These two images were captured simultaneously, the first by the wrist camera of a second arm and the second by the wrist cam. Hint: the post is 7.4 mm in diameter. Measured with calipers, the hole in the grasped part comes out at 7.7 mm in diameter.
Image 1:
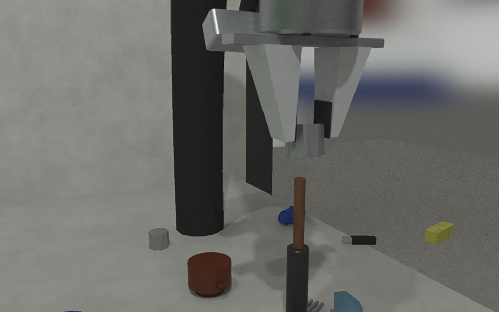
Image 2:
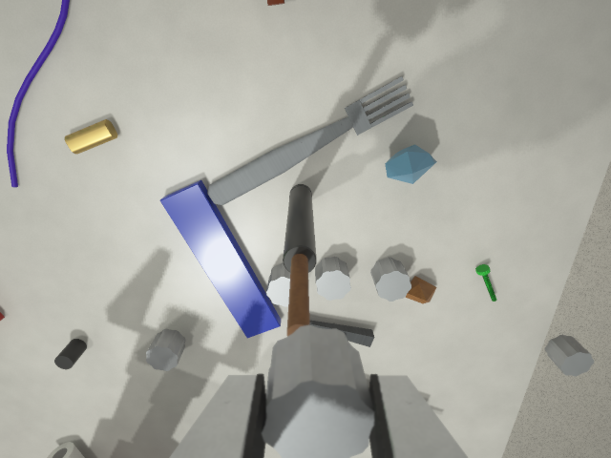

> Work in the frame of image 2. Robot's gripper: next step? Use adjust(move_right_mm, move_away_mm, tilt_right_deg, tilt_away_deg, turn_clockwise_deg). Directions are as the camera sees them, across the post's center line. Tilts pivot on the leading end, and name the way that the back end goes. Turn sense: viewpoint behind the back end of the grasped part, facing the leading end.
adjust(-4.6, 1.7, -1, 5, 0)
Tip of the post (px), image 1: (299, 178)
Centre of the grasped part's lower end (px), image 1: (304, 155)
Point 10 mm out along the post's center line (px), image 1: (300, 163)
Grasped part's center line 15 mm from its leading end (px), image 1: (304, 132)
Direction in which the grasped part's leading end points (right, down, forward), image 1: [0.03, 1.00, 0.08]
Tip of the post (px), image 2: (298, 333)
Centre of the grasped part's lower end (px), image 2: (314, 363)
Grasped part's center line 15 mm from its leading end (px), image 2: (317, 407)
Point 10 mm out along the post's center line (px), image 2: (298, 356)
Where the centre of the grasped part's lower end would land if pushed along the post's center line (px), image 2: (313, 329)
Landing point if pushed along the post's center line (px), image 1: (304, 177)
